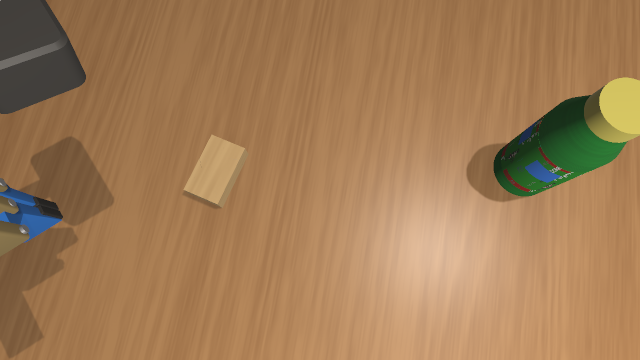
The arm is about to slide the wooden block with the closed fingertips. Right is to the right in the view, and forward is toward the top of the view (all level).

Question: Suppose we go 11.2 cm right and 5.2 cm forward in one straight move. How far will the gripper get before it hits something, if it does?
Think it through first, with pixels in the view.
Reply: Path of the gripper's tip: [39, 222] to [237, 136]
Height above the table: 7.5 cm to 7.5 cm
Nothing is in the way.
Answer: All the way
